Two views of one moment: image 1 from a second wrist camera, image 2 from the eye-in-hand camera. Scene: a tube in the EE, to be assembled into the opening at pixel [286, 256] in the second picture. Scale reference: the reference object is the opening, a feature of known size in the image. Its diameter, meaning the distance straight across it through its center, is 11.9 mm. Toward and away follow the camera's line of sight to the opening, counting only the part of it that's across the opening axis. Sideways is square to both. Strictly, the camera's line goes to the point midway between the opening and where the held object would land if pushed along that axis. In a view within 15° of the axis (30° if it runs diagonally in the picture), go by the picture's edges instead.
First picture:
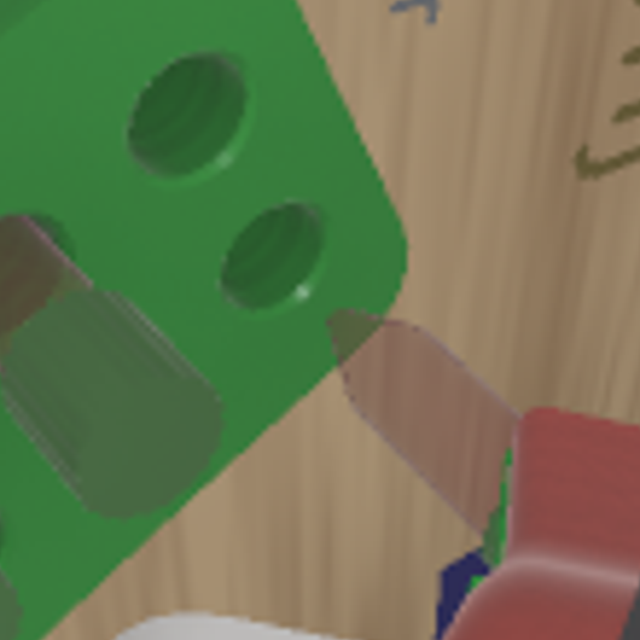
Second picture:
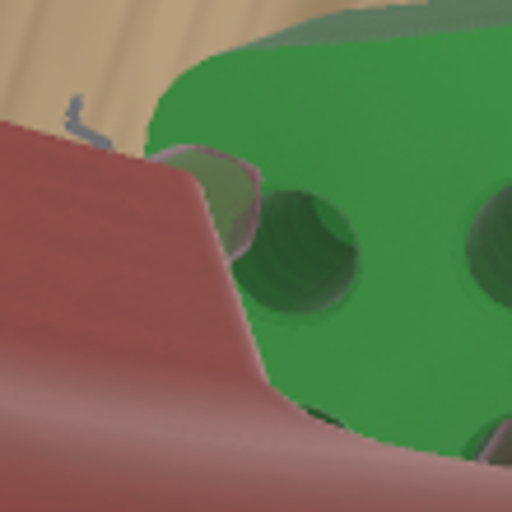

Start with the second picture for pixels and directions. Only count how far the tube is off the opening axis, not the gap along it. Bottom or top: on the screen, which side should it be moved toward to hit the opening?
bottom
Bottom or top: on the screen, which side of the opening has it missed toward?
top
